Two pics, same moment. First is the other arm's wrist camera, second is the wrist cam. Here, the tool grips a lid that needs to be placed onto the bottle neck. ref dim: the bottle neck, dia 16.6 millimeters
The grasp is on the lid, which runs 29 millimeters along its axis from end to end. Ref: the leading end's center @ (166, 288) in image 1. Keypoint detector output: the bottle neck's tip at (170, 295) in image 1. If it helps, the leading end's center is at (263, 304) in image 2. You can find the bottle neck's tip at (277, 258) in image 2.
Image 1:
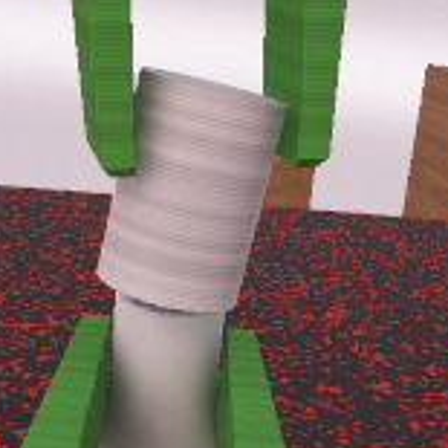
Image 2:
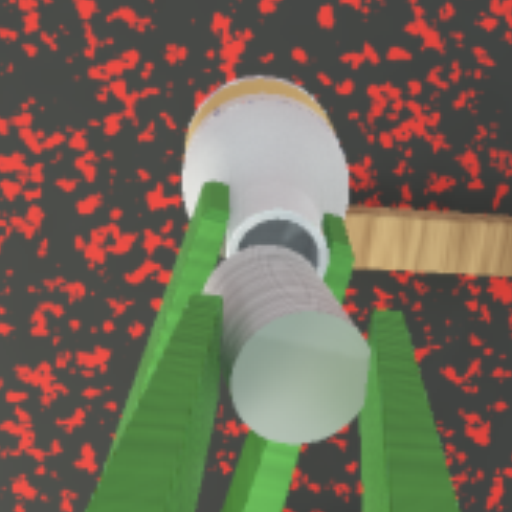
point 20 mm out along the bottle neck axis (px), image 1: (181, 164)
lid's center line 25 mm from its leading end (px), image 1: (208, 115)
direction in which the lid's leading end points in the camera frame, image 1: [-0.25, 0.92, 0.31]
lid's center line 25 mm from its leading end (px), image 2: (297, 367)
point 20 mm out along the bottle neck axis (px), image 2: (284, 306)
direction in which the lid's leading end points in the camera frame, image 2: [-0.29, -0.40, 0.87]
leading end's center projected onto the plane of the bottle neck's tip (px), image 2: (262, 295)
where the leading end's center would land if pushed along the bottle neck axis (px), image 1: (165, 311)

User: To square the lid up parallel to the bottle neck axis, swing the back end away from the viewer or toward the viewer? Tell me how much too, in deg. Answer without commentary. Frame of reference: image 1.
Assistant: toward, 3°

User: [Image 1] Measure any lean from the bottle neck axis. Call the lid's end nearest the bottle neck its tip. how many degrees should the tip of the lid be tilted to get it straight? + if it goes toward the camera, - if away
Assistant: -3°

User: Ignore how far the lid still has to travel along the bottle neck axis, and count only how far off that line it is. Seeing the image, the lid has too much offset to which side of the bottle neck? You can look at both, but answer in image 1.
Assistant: The left

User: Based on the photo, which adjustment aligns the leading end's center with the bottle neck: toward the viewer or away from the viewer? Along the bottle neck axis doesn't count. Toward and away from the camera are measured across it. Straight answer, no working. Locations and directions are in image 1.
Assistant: away

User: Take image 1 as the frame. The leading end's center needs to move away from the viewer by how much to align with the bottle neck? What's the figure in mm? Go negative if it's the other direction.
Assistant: 7
